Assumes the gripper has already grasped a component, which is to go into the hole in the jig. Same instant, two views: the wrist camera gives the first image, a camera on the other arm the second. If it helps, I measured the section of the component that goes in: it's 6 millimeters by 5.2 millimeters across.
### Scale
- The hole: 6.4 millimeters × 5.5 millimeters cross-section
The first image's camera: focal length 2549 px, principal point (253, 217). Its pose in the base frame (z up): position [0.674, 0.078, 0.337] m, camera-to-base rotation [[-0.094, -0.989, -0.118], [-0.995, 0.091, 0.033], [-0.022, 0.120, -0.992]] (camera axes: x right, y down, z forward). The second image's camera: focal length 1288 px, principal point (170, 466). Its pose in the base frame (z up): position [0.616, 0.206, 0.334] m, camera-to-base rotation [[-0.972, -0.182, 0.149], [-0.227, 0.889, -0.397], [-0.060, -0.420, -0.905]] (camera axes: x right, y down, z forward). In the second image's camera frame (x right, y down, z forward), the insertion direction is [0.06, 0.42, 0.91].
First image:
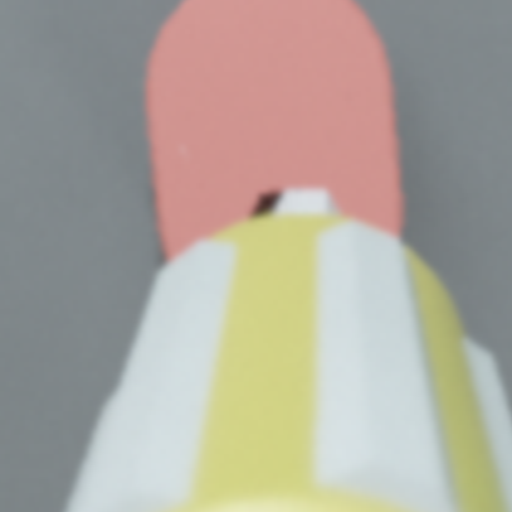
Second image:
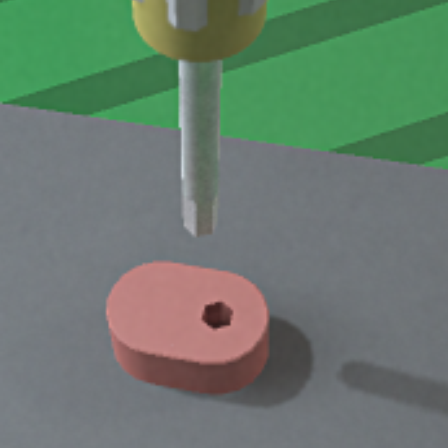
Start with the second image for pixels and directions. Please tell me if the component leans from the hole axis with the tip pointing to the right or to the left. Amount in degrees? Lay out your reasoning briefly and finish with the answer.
Tip at (200, 224)
50 mm back along its center line: (199, 10)
If it were straight, that would be at (186, 6)
The difference has a component of 13.3 px to the right
At about 7.36 px/mm, that's 13.3 / 7.36 = 1.8 mm
Its back end leans asin(1.8 / 50) = 2° that way, so its tip points to the left
Answer: 2° left

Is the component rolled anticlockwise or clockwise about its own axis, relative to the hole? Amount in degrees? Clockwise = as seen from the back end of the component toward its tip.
5° clockwise
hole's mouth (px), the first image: (282, 223)
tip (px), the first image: (307, 225)
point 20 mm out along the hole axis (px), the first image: (279, 255)
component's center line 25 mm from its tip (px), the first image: (304, 289)
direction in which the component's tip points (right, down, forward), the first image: [0.03, -0.16, 0.99]
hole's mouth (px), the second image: (217, 315)
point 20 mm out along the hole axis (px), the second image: (214, 254)
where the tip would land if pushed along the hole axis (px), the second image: (205, 302)
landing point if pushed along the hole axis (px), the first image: (307, 189)

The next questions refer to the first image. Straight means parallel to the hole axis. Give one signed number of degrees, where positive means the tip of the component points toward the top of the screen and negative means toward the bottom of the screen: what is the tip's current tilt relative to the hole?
2

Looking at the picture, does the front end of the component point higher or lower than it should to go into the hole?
higher
